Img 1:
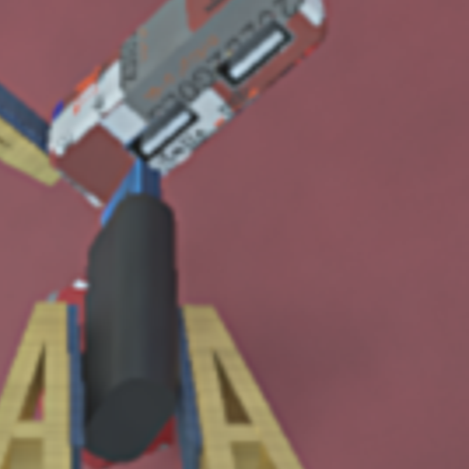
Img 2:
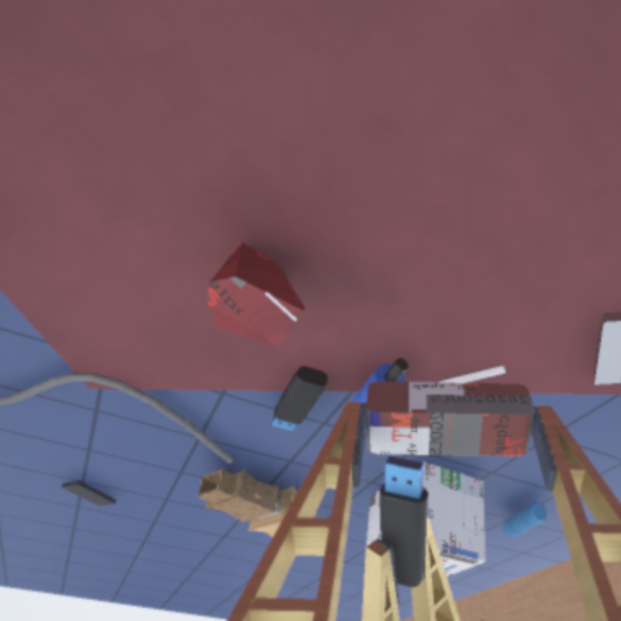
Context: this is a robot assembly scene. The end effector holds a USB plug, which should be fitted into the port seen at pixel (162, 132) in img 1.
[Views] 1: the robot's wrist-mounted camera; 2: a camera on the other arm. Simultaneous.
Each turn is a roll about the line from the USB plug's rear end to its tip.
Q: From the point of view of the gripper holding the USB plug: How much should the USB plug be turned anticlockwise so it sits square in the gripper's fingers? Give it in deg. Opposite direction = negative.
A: 25
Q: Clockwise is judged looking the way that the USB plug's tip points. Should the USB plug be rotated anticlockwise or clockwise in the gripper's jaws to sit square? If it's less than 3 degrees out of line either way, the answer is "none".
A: anticlockwise
